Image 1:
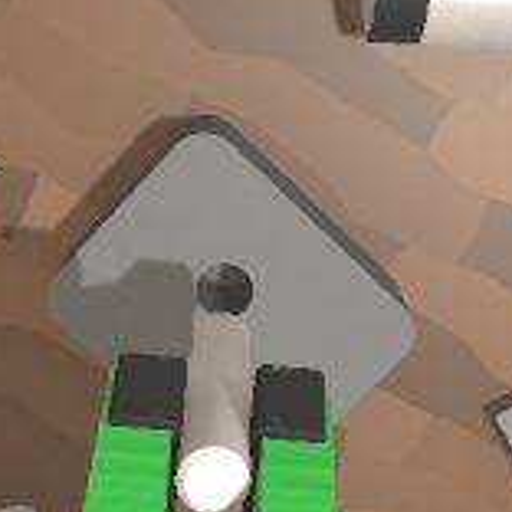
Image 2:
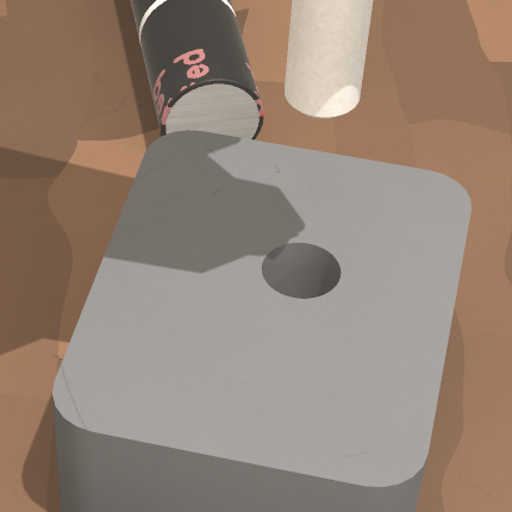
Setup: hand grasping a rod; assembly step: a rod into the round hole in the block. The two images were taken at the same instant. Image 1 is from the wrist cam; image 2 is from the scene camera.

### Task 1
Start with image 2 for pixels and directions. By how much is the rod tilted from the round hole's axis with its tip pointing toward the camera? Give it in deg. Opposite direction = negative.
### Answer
0

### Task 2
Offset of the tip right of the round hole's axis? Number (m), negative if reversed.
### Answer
0.0002
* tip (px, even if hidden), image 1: (221, 336)
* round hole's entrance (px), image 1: (224, 290)
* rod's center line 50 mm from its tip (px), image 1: (215, 449)
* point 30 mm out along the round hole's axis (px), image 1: (222, 337)
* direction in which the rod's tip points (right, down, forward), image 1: [-0.04, -0.35, 0.94]
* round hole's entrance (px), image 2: (301, 270)
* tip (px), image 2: (321, 100)
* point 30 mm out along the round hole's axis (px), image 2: (319, 102)
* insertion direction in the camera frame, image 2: [-0.03, 0.63, 0.77]
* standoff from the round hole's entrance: 0.0303 m
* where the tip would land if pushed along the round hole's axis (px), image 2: (302, 269)
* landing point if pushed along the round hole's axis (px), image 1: (224, 289)

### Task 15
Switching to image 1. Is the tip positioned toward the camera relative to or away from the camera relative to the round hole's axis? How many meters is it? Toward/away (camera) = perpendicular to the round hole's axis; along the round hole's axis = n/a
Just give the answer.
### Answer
toward, 0.0003 m

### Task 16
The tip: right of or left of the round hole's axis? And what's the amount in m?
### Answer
0.0000 m
